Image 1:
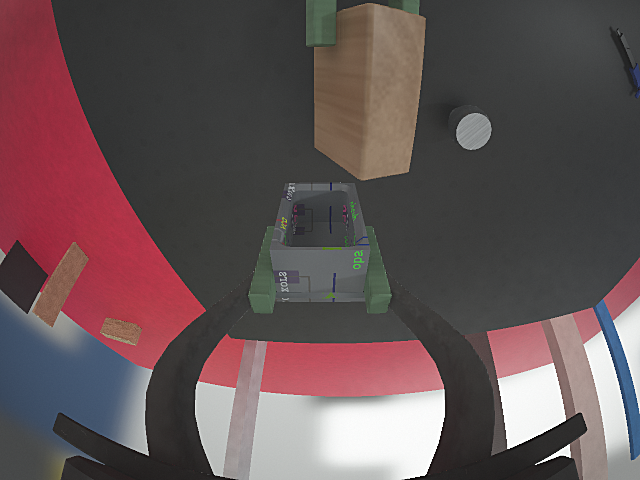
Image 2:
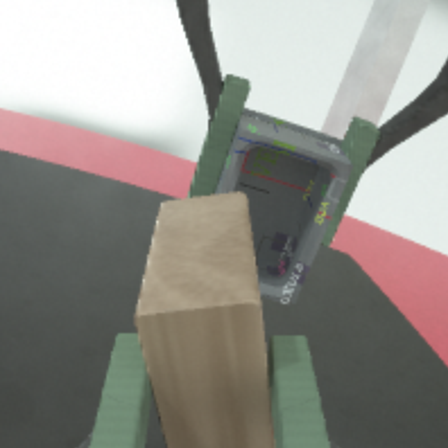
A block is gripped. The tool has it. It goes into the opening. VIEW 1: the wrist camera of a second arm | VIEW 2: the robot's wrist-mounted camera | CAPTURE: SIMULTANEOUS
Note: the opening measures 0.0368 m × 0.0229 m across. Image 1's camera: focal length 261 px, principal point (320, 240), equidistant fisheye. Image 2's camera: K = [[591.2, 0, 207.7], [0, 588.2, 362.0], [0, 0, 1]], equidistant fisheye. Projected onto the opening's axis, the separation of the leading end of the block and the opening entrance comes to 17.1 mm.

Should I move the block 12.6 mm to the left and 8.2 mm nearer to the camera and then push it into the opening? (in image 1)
Not yet. Twist the block 25° clockwise, as seen from its rear end. Then make that move, and push it straight in.
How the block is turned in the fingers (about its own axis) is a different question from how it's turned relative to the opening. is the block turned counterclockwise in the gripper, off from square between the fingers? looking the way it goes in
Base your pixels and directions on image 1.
yes
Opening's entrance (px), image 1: (319, 209)
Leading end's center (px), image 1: (358, 157)
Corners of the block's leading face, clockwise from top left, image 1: (314, 147), (356, 142), (408, 172), (360, 181)
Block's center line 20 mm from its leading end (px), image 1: (361, 101)
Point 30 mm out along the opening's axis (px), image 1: (319, 126)
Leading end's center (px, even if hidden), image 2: (212, 261)
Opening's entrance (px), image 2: (270, 223)
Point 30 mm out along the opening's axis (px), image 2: (281, 276)
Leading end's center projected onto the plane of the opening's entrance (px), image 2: (212, 232)
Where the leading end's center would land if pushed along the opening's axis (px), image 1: (354, 199)
